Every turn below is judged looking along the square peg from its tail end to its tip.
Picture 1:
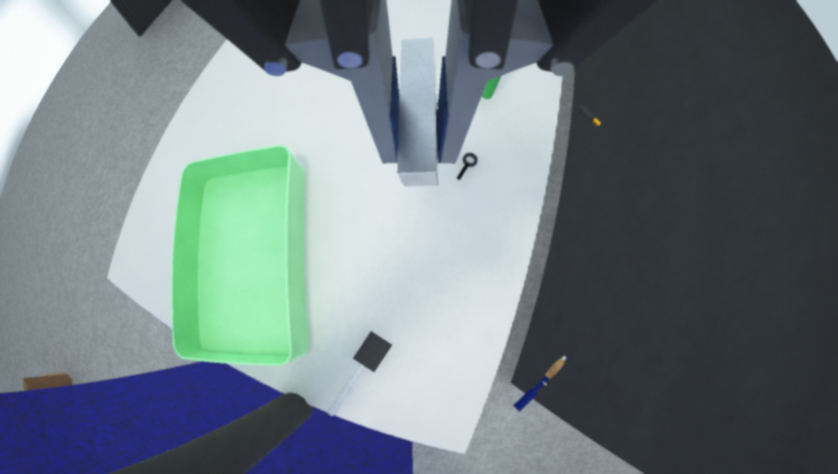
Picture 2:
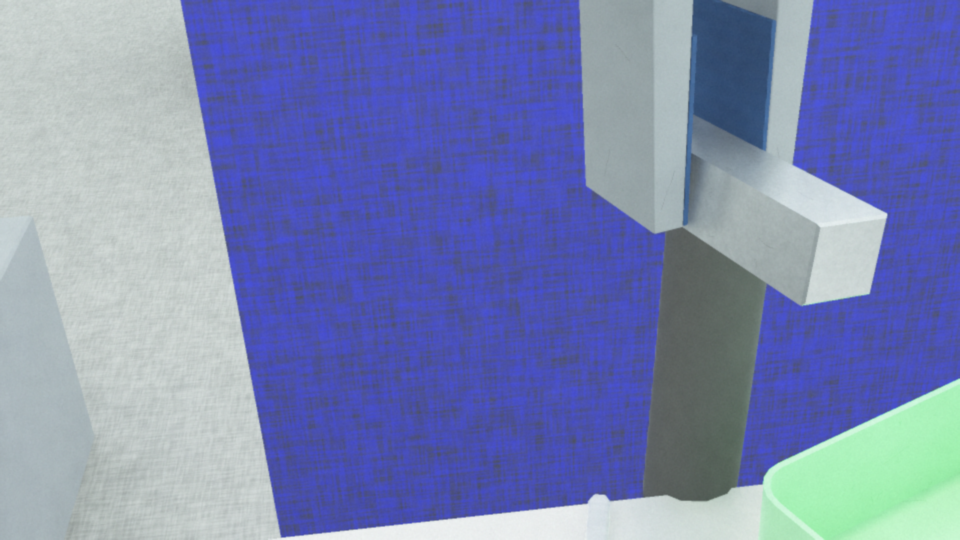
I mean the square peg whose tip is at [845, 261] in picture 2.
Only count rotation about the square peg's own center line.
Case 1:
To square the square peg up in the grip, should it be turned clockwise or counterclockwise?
Clockwise
